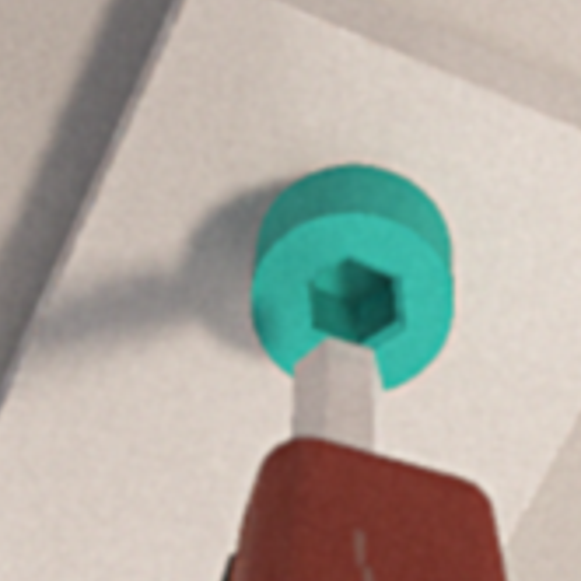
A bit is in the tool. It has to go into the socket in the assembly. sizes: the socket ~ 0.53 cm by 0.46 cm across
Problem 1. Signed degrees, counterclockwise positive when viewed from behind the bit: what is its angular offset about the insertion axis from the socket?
+7.5
